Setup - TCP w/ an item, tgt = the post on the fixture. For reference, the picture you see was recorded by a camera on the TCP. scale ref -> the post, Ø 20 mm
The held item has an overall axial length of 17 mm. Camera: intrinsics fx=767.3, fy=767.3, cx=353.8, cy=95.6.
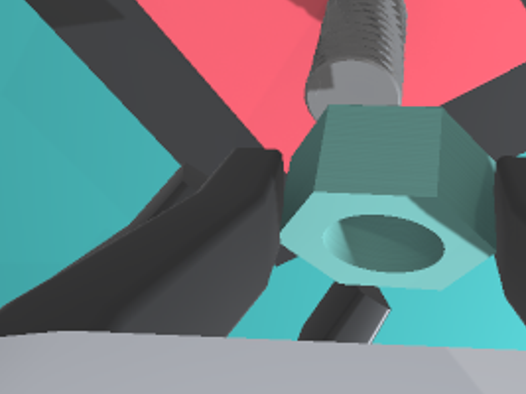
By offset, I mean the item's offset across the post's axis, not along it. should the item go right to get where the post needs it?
no

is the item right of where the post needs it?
yes

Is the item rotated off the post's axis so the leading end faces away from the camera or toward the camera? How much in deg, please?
Toward, 20 degrees

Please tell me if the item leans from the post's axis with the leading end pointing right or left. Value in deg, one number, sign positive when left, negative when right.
-1

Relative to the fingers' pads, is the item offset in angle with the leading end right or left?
Right

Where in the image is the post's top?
[352, 100]

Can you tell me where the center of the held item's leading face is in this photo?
[392, 159]

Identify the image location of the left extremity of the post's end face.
[307, 94]

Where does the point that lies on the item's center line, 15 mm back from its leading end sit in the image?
[384, 234]

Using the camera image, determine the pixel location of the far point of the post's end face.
[349, 137]

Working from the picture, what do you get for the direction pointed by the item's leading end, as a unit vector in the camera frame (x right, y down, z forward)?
[0.12, -0.78, 0.61]

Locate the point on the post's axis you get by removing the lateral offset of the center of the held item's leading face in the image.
[343, 154]

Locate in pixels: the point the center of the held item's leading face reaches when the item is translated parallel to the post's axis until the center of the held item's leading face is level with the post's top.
[396, 104]
